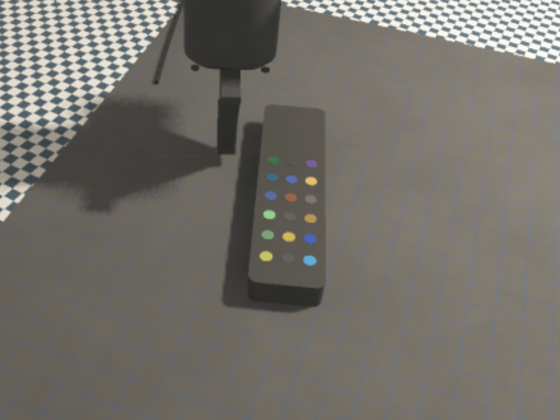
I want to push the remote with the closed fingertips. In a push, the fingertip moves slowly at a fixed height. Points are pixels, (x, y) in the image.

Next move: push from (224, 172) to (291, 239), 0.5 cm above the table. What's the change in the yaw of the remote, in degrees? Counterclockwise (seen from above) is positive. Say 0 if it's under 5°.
18
